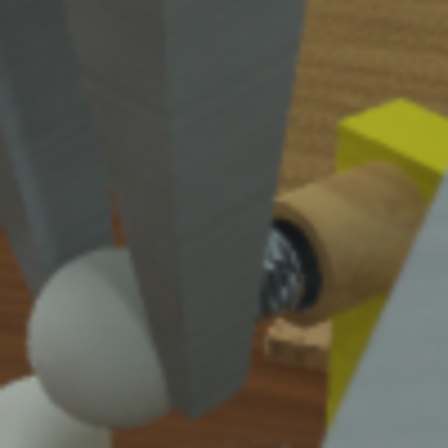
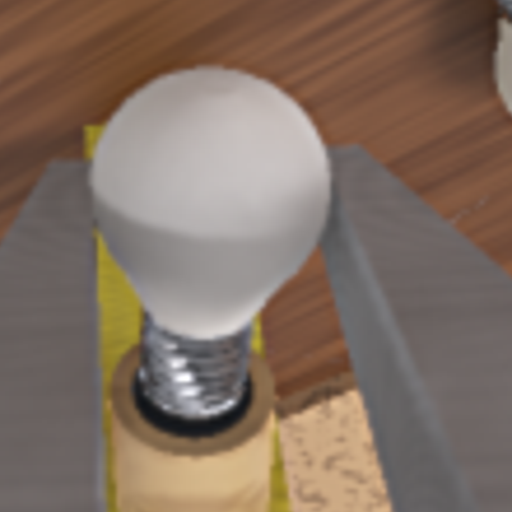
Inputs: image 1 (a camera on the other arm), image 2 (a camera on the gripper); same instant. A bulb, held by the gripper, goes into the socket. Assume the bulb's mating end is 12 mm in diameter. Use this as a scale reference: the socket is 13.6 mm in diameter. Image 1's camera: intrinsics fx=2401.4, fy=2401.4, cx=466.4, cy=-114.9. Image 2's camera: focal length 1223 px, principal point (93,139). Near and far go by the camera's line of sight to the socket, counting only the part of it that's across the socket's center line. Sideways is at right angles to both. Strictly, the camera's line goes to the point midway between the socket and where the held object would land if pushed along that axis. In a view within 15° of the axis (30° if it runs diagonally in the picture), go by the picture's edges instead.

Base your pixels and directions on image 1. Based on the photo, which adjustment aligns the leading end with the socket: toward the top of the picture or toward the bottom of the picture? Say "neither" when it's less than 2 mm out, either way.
neither
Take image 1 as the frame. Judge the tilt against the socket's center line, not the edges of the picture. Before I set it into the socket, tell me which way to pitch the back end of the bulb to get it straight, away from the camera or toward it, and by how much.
Toward the camera by 5.7°
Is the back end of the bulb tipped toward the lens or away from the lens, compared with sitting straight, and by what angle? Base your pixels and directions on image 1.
Away from the lens, 5.7°
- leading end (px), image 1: (278,267)
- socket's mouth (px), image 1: (288,264)
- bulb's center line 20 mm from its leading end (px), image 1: (157,320)
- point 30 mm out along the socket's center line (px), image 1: (114,336)
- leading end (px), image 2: (192,379)
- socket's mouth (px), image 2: (192,388)
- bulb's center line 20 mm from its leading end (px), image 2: (204,236)
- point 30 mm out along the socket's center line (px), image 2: (192,184)
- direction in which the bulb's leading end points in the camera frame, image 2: [-0.02, 0.83, 0.56]
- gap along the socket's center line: 2.0 mm
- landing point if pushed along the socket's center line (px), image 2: (192,390)
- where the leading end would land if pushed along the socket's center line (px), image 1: (289,262)
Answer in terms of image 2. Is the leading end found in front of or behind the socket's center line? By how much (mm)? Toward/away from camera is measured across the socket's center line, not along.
0.3 mm in front
